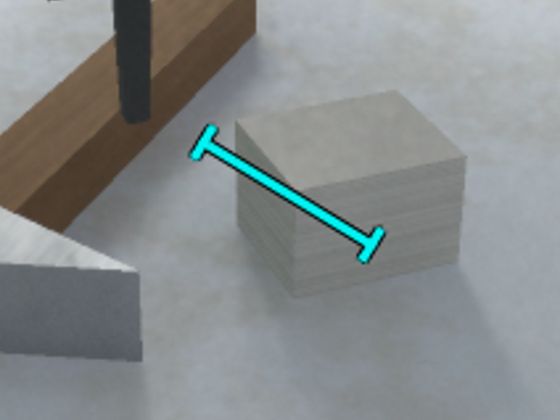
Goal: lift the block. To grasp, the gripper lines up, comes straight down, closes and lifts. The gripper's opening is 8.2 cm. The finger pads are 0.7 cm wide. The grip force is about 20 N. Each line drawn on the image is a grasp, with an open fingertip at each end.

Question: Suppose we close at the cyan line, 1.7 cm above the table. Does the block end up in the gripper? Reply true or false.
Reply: true
